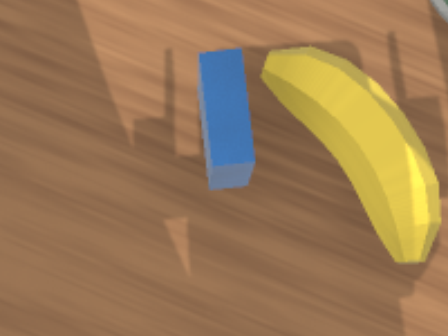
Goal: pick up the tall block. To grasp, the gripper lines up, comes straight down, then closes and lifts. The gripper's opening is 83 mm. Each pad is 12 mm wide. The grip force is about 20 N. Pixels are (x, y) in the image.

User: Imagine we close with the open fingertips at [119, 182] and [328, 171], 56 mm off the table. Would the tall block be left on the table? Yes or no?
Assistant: No
